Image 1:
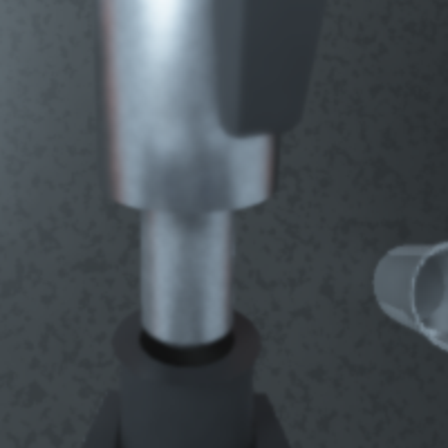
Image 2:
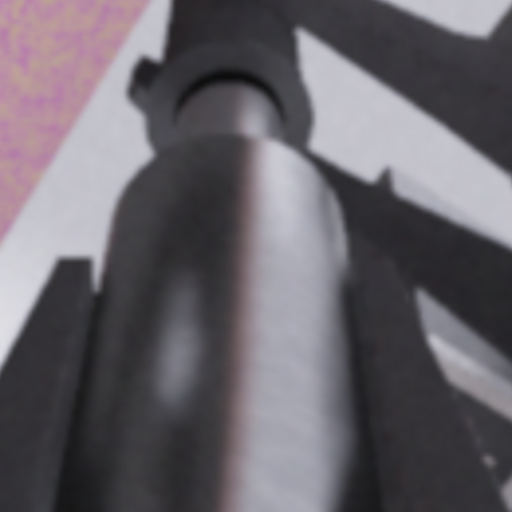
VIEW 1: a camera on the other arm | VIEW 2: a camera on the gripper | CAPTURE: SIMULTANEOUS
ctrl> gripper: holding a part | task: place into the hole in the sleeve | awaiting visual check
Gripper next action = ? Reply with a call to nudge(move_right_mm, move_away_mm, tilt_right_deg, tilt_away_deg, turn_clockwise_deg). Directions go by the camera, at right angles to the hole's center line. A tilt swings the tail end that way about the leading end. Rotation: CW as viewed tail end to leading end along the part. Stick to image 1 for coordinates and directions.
nudge(0.0, 0.0, 0, 0, 0)
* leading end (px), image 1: [187, 329]
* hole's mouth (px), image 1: [186, 338]
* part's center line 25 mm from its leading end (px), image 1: [188, 48]
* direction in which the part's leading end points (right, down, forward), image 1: [0.00, 0.98, 0.22]
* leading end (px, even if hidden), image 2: [229, 124]
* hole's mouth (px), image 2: [229, 119]
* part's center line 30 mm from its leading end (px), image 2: [220, 446]
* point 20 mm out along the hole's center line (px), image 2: [224, 296]
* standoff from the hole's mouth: 1 mm
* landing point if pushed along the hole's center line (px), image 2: [229, 118]
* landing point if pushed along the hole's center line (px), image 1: [187, 338]
